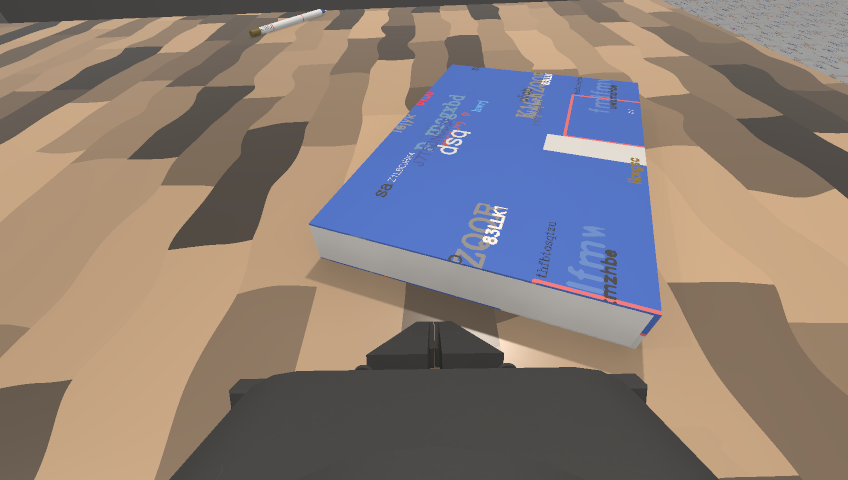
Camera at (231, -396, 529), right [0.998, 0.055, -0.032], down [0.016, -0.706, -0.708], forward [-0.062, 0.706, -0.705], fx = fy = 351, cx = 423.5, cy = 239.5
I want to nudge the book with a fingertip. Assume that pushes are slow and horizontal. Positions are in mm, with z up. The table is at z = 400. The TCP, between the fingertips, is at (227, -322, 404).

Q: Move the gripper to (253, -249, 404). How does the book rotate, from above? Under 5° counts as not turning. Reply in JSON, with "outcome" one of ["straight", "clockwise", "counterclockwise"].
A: {"outcome": "straight"}

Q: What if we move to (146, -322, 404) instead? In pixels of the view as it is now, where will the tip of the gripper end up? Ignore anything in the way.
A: (239, 322)
